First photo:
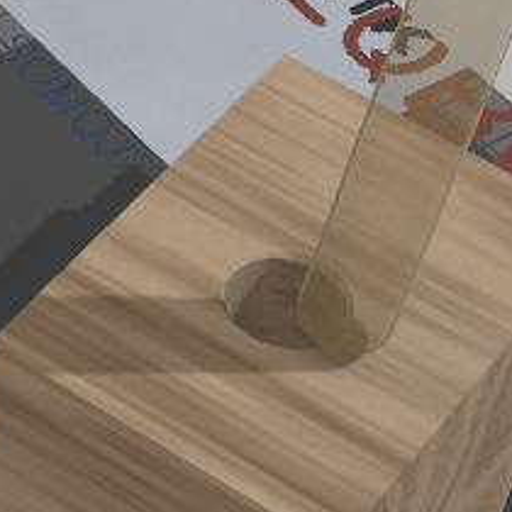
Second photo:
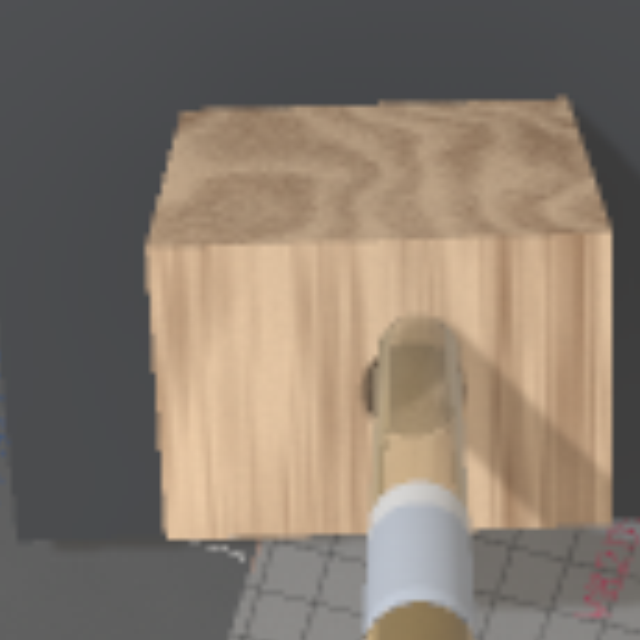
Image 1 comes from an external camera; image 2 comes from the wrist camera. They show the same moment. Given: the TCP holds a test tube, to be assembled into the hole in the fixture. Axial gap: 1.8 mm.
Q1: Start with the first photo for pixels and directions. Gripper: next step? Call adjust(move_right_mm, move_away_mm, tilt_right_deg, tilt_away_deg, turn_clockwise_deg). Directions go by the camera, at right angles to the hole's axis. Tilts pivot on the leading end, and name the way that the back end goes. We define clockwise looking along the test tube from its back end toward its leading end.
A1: adjust(-5.5, 2.6, -4, 0, 0)
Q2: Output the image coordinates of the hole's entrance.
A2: (286, 299)
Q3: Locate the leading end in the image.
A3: (343, 321)
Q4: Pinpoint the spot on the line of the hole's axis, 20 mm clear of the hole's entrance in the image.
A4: (327, 144)
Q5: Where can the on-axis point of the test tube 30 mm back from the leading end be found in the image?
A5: (433, 86)
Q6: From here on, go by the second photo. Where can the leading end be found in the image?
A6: (418, 349)
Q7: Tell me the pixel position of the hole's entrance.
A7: (413, 392)
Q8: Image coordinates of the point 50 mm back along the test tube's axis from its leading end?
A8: (419, 535)
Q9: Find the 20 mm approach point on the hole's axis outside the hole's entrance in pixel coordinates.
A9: (419, 469)
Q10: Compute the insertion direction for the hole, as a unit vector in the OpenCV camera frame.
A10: [-0.02, -0.33, 0.94]
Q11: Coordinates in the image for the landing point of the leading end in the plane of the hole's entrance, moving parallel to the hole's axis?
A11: (418, 343)
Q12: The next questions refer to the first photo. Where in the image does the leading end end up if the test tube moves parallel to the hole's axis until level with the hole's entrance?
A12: (339, 334)
